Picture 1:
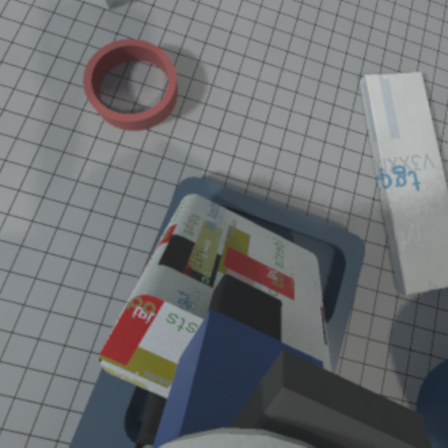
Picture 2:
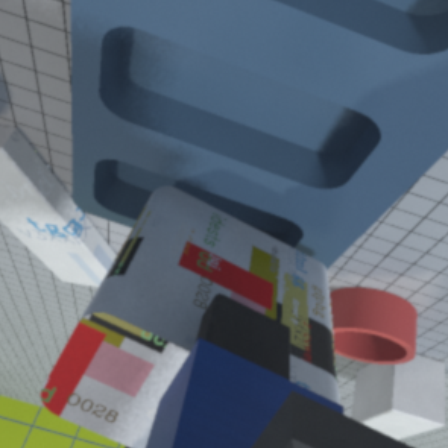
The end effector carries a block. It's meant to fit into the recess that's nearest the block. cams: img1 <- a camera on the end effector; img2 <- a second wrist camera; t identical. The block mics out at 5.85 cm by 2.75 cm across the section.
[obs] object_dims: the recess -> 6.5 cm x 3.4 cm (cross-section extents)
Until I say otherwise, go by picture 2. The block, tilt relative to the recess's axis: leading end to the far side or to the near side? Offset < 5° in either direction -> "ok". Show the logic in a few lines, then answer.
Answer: If it were straight, the block would be seen about 67° from end-on
It's seen about 34° from end-on
Its tail end leans 67 - 34 = 33° to the near side, so its leading end points to the far side
Final answer: Far side
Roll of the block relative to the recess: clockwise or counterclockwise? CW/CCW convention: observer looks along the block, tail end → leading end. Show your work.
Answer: Across its leading end, its midline runs from (139, 216) to (310, 302)
Matched to the recess, that would run from (134, 228) to (316, 291)
So it's rolled about 8° clockwise
Final answer: Clockwise
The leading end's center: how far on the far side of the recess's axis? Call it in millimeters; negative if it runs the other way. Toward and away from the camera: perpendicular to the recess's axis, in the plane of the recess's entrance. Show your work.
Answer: Leading end at (227, 260), recess at (195, 215)
Gap along the axis ≈ 9.8 mm
Pushed straight in, it lands at (236, 231)
Its miss has a component of 3.0 px to the far side
Scale that way ≈ 1.46 px/mm
Offset = 3.0 / 1.46 = 2.1 mm
Final answer: 2.1
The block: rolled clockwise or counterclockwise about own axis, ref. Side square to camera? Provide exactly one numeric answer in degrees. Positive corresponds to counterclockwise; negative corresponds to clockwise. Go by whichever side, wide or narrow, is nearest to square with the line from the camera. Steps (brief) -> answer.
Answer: Across its leading end, its midline runs from (139, 216) to (310, 302)
Square to the camera, that would run from (131, 241) to (321, 279)
So it's rolled about 17° clockwise
Final answer: -17
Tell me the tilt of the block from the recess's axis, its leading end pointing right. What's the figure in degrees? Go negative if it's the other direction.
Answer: -1
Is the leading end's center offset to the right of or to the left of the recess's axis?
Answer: Right
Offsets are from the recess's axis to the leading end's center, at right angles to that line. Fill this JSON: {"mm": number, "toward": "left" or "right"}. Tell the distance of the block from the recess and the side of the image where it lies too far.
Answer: {"mm": 13.4, "toward": "right"}
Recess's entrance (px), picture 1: (267, 265)
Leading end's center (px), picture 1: (240, 252)
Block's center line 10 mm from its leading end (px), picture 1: (237, 267)
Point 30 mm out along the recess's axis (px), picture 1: (280, 270)
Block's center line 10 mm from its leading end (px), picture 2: (222, 280)
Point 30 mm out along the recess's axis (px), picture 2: (160, 311)
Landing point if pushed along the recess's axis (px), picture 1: (237, 251)
